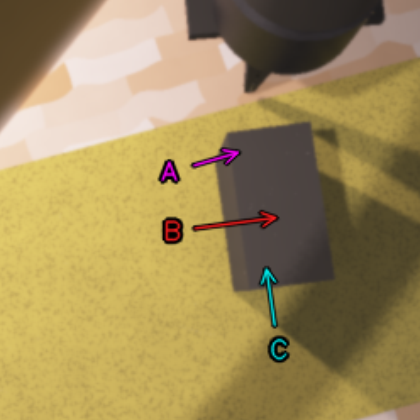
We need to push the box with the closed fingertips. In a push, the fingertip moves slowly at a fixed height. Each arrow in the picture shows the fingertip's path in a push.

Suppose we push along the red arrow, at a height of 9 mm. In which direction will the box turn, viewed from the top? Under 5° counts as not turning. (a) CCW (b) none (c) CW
b
